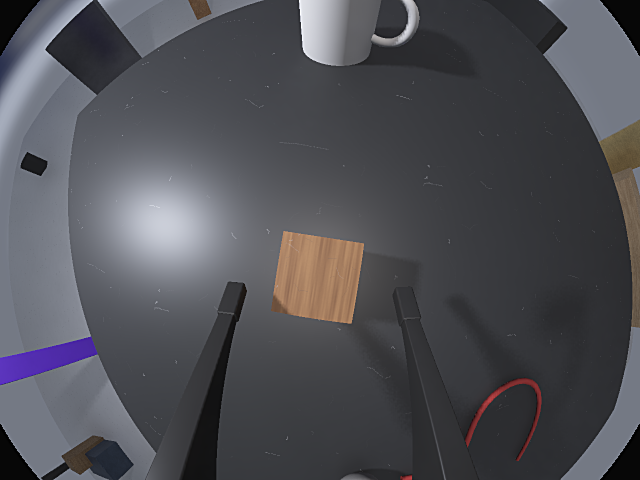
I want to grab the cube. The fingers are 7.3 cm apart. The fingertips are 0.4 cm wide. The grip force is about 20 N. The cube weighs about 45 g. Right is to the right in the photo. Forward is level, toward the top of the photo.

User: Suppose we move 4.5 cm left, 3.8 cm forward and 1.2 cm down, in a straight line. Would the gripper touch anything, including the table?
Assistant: Yes

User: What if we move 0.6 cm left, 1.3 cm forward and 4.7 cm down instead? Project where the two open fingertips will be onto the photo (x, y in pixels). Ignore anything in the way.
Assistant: (259, 261) and (364, 264)

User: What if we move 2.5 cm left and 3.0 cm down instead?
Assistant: (223, 281) and (338, 287)

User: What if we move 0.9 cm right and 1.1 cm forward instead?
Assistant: (262, 265) and (409, 268)

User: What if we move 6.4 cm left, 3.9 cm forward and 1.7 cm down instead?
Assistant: (168, 219) and (272, 219)

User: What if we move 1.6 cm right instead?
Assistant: (276, 288) and (421, 289)

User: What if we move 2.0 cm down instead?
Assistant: (256, 283) and (382, 287)

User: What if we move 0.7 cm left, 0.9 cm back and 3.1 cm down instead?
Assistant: (250, 296) and (366, 300)

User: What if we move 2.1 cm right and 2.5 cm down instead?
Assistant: (293, 284) and (412, 285)
